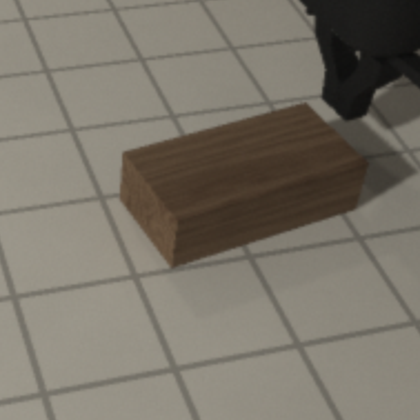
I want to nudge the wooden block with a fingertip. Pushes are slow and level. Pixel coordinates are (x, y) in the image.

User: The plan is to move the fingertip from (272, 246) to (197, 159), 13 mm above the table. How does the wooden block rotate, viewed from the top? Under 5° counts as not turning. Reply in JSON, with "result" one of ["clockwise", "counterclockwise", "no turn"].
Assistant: {"result": "clockwise"}
